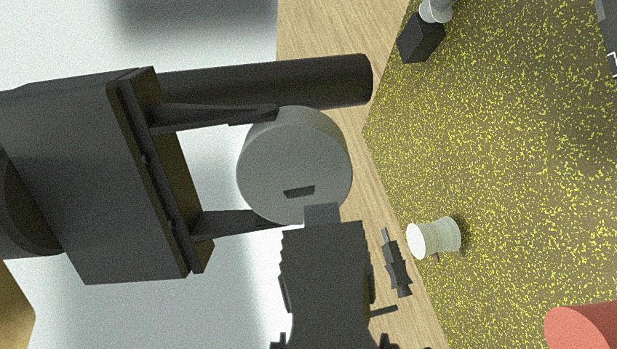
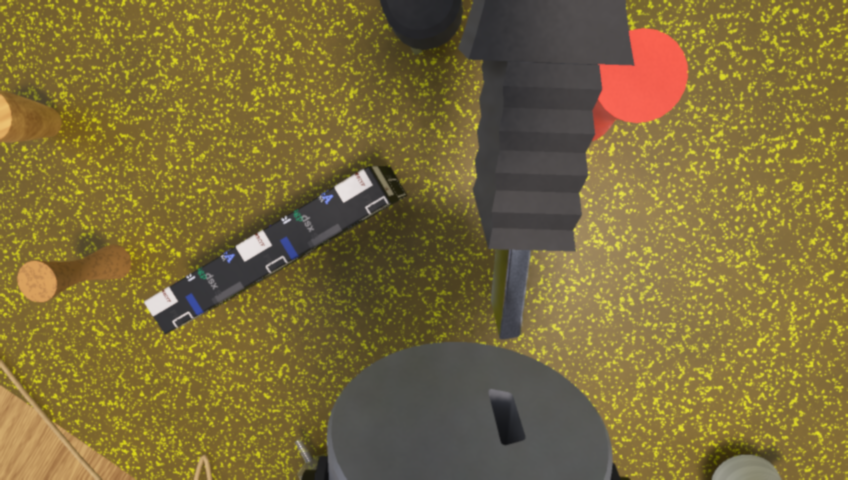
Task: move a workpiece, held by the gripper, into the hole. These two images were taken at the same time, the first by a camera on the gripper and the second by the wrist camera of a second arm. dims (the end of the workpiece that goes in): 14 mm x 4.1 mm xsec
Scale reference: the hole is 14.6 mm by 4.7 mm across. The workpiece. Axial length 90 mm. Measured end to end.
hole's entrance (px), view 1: (300, 192)
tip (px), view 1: (321, 207)
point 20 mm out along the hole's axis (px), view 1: (299, 218)
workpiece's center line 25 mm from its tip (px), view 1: (324, 247)
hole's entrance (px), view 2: (506, 415)
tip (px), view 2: (505, 319)
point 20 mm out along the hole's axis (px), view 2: (517, 322)
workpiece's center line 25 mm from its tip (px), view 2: (519, 192)
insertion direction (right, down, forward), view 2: [-0.04, 0.92, 0.40]
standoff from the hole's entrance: 14.9 mm
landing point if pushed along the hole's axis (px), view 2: (498, 383)
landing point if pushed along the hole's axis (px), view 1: (320, 188)
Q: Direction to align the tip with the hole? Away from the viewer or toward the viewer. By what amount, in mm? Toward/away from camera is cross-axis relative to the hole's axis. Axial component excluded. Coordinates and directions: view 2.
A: 8.6 mm toward
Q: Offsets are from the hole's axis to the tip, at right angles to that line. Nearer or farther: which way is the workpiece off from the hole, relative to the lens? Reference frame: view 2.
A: Farther
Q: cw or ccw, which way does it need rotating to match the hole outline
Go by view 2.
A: ccw
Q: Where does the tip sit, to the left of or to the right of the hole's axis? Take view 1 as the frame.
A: right
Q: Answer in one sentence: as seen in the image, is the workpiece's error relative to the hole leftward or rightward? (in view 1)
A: Its error is rightward.
